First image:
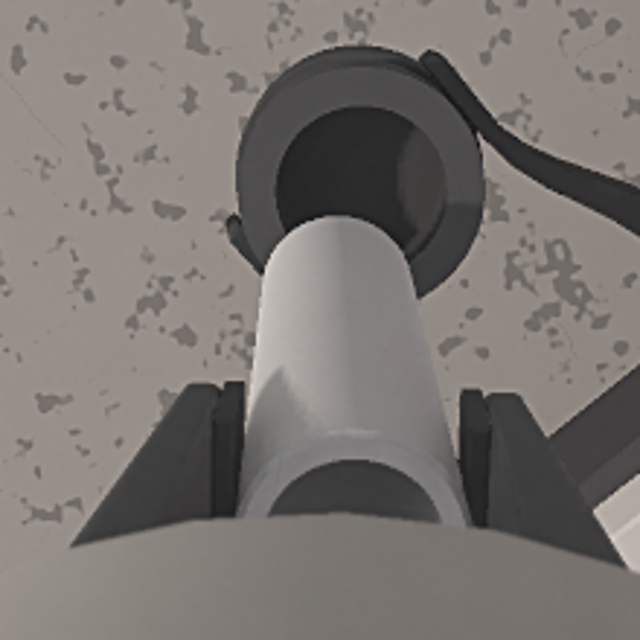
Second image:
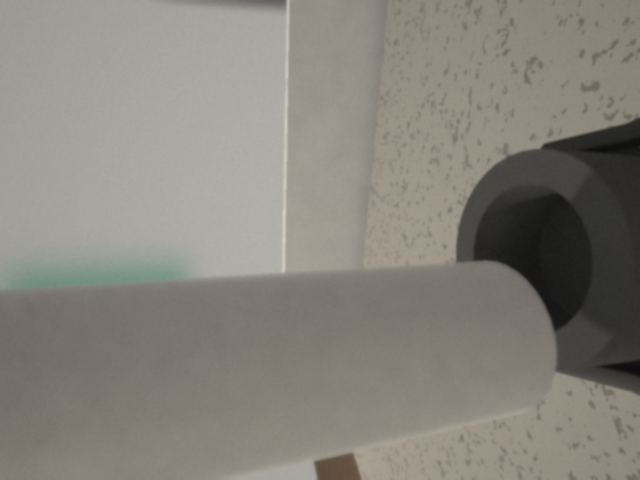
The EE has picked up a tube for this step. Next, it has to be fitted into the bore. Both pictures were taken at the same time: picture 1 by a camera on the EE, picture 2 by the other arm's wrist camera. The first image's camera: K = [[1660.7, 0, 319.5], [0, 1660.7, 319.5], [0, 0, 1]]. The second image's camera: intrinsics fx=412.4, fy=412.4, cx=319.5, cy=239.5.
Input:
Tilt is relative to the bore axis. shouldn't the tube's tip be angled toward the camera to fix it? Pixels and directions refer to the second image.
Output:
yes
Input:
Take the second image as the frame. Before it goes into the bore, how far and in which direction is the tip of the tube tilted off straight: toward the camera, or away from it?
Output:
2° away from the camera
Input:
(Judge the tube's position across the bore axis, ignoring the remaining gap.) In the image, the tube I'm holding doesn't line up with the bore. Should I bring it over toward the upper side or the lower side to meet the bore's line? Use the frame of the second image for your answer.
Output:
upper
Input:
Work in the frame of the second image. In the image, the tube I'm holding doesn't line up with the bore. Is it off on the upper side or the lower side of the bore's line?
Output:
lower
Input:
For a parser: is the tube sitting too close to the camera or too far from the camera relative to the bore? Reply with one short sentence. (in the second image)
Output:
It is too close to the camera.
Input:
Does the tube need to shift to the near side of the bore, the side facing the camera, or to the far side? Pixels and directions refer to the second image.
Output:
far
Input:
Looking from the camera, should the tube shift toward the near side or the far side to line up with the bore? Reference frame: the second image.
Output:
Far side
